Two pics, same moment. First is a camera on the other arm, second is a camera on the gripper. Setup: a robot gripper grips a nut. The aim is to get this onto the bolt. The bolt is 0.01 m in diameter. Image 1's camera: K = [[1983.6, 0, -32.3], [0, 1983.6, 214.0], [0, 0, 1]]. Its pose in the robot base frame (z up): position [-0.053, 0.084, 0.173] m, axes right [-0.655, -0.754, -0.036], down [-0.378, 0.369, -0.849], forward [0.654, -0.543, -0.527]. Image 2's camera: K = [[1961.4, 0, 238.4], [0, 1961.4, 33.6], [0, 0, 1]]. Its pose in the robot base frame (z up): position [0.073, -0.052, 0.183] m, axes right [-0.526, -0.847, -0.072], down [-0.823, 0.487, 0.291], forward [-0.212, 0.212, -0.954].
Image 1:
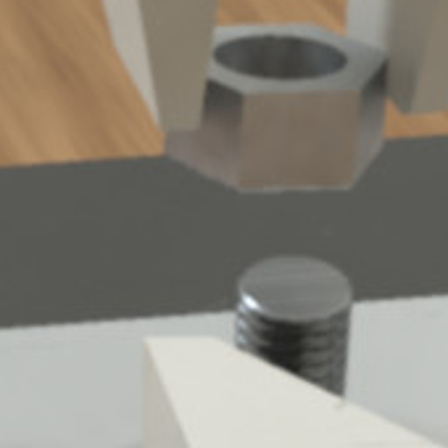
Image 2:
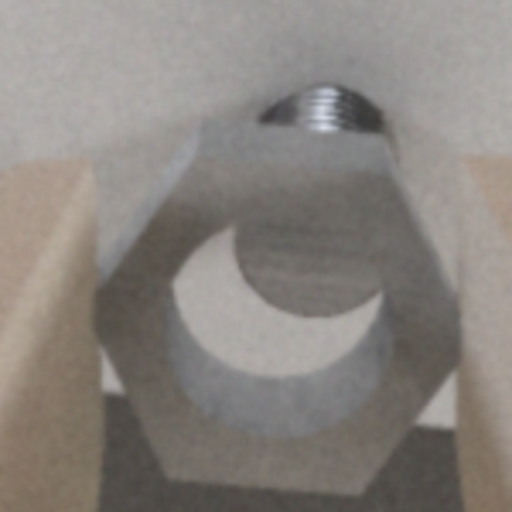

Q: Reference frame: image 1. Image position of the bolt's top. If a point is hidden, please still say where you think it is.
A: [295, 285]
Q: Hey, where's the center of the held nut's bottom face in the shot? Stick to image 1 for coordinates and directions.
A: [273, 153]
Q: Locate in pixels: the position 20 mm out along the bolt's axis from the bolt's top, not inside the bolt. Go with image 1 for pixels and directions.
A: [308, 77]
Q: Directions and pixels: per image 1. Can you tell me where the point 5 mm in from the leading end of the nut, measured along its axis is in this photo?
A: [276, 96]
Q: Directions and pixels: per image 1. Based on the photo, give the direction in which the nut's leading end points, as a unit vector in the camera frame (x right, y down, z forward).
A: [0.00, 0.91, 0.41]
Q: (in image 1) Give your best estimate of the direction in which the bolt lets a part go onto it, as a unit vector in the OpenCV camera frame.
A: [0.04, 0.85, 0.53]
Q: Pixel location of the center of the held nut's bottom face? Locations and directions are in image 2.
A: [278, 276]
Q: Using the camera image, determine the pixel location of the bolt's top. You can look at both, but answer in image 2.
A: [315, 243]
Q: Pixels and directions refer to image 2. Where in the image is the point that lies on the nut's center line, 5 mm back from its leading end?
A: [278, 305]
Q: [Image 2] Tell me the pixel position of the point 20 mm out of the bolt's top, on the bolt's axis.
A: [301, 407]
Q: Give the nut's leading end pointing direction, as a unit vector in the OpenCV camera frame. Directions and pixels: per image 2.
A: [0.02, -0.17, 0.99]
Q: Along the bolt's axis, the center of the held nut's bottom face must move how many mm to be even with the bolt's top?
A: 12 mm
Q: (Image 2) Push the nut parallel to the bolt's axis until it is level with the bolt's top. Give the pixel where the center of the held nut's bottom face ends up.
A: [288, 194]
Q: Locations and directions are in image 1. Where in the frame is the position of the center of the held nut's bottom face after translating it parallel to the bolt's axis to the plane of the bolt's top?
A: [267, 268]
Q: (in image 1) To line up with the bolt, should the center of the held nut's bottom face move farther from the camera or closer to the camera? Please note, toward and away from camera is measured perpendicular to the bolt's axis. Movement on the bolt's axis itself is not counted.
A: closer
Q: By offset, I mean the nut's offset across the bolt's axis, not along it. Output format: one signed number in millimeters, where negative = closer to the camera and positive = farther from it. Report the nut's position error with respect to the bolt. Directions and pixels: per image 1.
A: 2
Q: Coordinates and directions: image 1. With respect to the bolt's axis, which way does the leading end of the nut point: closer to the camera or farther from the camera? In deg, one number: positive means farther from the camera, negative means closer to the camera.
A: -7.8
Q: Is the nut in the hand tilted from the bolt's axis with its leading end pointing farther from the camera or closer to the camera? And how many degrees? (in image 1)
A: closer, 7.8°
